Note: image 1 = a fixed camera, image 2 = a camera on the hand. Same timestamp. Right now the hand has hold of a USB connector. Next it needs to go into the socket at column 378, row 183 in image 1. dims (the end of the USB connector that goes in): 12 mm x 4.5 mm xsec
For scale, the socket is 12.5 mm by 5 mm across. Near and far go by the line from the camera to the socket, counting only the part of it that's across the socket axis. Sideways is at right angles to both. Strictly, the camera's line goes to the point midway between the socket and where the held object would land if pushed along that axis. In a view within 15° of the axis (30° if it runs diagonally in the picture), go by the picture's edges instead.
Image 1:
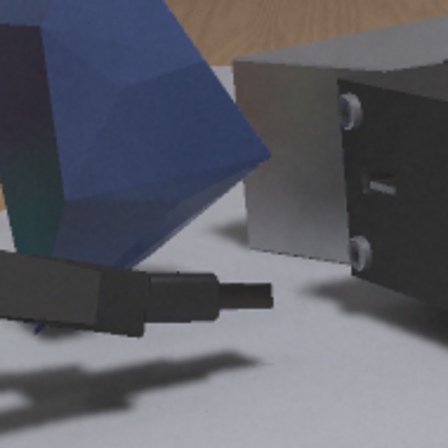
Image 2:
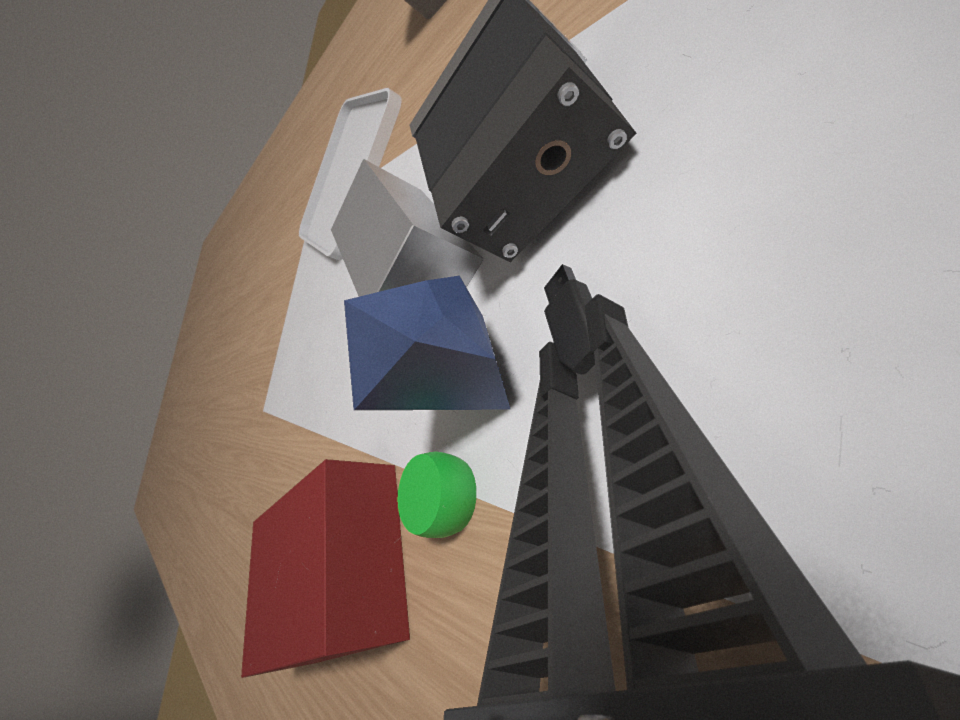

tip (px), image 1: [257, 295]
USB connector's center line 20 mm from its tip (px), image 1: [158, 297]
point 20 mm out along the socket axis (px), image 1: [285, 200]
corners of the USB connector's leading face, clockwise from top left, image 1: [240, 282], [273, 283], [273, 308], [241, 307]
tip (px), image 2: [557, 277]
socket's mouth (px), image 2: [496, 222]
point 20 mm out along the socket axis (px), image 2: [509, 256]
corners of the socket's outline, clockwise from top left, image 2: [502, 208], [511, 213], [491, 235], [482, 231]
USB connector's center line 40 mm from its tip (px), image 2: [586, 356]
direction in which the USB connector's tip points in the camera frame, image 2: [-0.11, -0.73, 0.67]
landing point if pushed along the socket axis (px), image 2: [533, 224]
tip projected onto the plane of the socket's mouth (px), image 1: [402, 266]

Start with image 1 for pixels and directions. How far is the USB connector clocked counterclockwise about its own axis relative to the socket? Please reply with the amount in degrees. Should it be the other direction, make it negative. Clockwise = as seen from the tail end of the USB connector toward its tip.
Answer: 9

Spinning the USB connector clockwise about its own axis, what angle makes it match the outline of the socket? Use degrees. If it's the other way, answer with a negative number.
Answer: 9

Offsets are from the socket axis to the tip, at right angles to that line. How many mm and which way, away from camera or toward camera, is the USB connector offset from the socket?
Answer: 3.3 mm toward the camera.

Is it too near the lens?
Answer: Yes

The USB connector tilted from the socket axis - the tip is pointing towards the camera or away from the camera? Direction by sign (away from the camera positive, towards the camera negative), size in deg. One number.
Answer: 5
